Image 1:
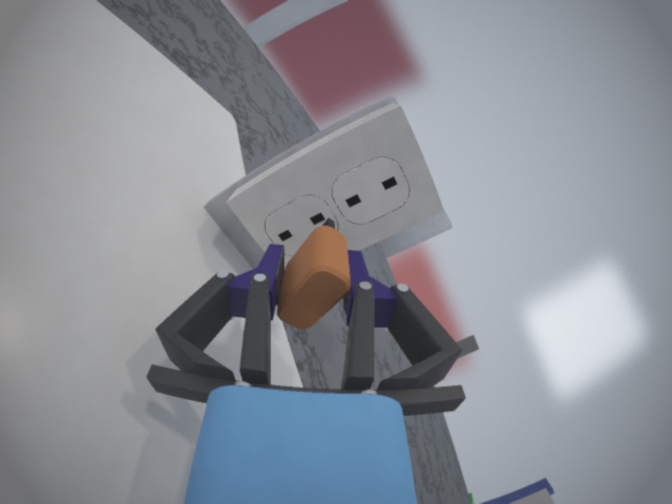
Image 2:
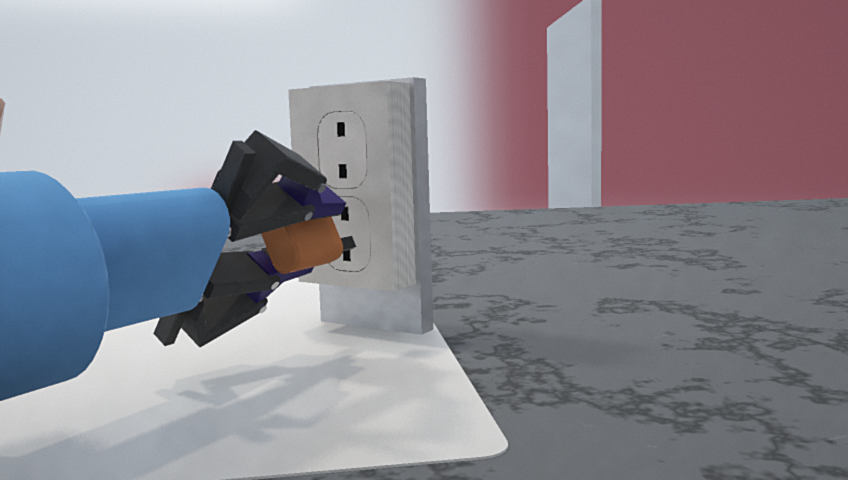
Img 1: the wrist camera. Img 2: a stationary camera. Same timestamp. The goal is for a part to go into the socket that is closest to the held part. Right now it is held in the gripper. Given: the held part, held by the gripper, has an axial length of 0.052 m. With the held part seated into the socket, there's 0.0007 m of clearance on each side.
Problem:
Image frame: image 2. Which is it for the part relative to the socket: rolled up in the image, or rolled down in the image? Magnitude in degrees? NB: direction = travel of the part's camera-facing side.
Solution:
25 degrees up
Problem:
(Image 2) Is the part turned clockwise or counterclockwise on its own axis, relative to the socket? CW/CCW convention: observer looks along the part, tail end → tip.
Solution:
counterclockwise
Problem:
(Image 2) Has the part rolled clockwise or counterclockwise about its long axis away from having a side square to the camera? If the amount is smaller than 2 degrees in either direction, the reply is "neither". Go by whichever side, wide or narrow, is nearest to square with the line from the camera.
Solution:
counterclockwise
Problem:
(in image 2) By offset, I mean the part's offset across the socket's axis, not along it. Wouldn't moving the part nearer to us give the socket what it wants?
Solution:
No
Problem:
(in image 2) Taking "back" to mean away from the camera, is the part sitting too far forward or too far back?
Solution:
too far forward
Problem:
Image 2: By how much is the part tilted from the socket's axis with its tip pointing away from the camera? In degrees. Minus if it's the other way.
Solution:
0
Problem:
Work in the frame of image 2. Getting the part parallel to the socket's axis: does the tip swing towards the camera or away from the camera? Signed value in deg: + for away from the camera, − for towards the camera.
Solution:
0
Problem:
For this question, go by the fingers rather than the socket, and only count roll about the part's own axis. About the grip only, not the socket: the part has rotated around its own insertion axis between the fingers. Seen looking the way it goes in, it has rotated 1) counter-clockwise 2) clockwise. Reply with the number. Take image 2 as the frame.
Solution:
2
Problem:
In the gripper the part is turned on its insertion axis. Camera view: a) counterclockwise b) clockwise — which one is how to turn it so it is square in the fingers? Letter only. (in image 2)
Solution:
a
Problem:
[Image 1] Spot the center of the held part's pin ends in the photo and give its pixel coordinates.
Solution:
(316, 237)
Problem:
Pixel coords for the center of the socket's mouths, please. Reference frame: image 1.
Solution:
(301, 227)
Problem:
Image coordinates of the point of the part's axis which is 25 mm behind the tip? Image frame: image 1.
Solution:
(314, 264)
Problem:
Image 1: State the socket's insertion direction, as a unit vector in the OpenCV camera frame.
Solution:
[-0.02, -0.54, 0.84]
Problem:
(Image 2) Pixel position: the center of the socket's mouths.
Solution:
(345, 234)
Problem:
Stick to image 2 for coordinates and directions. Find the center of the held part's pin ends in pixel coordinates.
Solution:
(344, 223)
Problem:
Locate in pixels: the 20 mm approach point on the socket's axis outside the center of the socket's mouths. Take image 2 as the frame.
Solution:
(321, 238)
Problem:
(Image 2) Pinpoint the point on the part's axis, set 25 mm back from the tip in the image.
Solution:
(312, 228)
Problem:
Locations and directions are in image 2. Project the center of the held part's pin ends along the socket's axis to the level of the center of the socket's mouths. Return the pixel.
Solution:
(354, 221)
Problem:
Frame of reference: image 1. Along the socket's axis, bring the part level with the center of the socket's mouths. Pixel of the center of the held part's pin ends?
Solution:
(316, 230)
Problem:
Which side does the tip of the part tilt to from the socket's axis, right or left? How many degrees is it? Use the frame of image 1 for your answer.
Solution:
0 degrees
